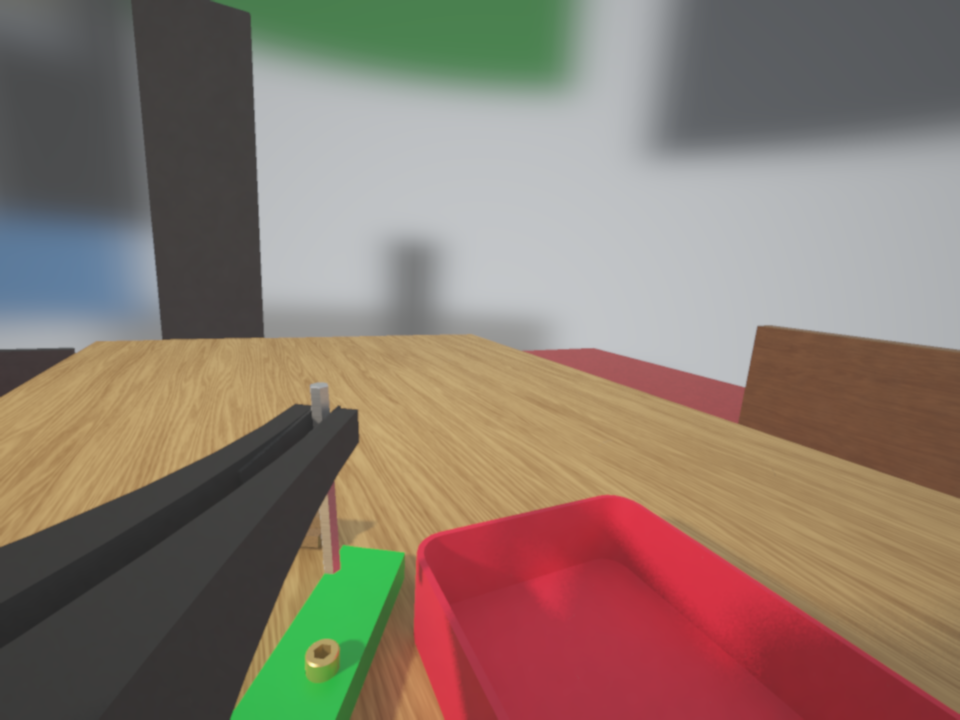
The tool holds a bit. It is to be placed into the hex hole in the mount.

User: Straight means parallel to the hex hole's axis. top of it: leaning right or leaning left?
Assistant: left
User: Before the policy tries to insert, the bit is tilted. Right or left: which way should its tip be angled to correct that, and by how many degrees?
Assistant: Left, 3 degrees
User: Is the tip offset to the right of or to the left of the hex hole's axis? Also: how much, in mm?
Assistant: 3 mm right
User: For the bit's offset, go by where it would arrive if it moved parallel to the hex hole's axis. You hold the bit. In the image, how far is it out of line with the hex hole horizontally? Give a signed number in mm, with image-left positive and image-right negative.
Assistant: -3 mm
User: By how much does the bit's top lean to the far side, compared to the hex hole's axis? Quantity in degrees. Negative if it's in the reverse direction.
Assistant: 0
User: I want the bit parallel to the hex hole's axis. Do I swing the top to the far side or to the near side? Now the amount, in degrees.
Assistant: 0 degrees
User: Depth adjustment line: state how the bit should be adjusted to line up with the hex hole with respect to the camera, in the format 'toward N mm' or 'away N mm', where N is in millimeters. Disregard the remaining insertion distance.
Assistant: away 2 mm
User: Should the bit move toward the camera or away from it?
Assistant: away
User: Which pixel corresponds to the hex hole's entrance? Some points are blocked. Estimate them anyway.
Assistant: (322,651)
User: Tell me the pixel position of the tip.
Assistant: (332,569)
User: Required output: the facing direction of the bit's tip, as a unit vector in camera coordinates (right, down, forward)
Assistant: [-0.01, 0.97, 0.23]
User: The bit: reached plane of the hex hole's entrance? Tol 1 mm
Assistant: No
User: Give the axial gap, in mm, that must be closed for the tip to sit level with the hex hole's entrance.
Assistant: 30 mm
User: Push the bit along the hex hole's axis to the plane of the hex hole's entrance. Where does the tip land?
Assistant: (333,653)
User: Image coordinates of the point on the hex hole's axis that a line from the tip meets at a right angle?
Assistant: (321,567)
